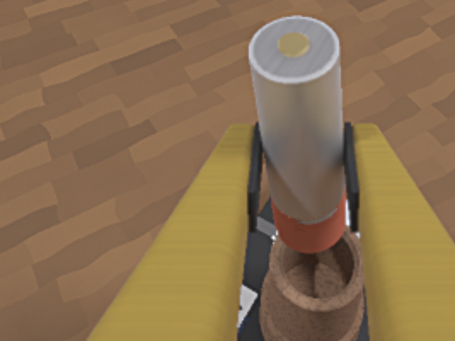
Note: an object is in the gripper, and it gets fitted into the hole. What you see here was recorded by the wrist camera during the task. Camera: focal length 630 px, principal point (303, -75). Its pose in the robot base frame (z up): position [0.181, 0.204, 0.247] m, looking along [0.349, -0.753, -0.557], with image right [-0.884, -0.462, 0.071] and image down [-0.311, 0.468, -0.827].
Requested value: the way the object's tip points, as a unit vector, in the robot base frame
[-0.11, -0.07, -0.99]
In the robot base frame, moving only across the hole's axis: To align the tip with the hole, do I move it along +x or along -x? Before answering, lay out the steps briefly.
Move right ≈ 4.3 mm, along [-0.95, -0.32, 0.00]
Move to the far side ≈ 1.0 mm, along [0.32, -0.95, 0.00]
x: 4.3 × -0.95 + 1.0 × 0.32 = -3.8 mm
Answer: -x
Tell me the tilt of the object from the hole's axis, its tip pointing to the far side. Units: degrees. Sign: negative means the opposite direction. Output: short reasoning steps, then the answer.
Tip at (310, 218)
50 mm back along its center line: (299, 104)
If it were straight, that would be at (325, 103)
The difference has a component of 4.2 px to the near side
At about 3.19 px/mm, that's 4.2 / 3.19 = 1.3 mm
Its tail end leans asin(1.3 / 50) = 1° that way, so its tip points to the far side
Answer: 1
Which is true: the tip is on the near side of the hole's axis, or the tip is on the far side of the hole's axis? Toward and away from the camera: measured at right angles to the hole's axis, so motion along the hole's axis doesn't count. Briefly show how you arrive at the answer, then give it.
Tip at (310, 218), hole at (318, 258)
Gap along the axis ≈ 22.6 mm
Pushed straight in, it lands at (304, 259)
Its miss has a component of 3.3 px to the near side
Scale that way ≈ 3.17 px/mm
Offset = 3.3 / 3.17 = 1.0 mm
Answer: near side
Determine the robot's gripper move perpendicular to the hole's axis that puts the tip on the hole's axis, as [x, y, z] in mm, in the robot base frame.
[-3.8, -2.3, 0.0]
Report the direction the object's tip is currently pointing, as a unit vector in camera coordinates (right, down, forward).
[0.06, 0.82, 0.56]
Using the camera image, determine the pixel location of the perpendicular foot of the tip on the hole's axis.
(325, 217)
